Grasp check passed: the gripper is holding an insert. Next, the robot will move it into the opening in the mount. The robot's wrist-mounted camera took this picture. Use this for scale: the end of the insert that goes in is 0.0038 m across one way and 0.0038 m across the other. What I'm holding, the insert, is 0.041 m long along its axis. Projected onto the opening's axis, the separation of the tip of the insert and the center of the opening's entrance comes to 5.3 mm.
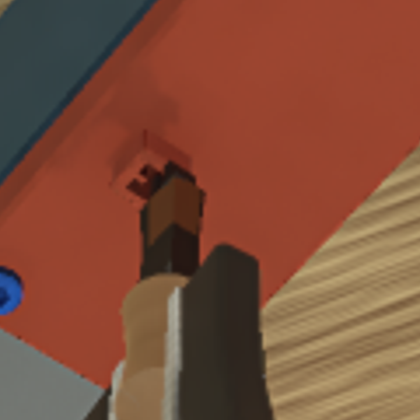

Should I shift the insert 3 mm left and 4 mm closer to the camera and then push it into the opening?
Not yet. That move goes the wrong way. Move the insert 3 mm left and 4 mm farther from the camera. Then slide it straight in.

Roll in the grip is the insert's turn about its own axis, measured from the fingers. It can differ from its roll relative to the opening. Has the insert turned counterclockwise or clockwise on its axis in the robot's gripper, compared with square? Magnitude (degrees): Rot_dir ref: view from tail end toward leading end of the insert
Hard to tell from this view: somewhere between 28 degrees clockwise and 2 degrees counterclockwise. A closer look or another angle would help.

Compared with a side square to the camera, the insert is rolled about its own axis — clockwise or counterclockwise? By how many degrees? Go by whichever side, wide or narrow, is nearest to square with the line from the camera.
Hard to tell from this view: probably between 43 degrees clockwise and 12 degrees clockwise. A closer look or another angle would help.
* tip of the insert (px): [173, 178]
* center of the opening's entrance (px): [151, 184]
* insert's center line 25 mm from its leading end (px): [168, 308]
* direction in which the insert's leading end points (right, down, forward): [-0.05, -0.46, 0.89]
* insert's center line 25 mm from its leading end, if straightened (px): [168, 308]
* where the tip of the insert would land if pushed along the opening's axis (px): [174, 154]
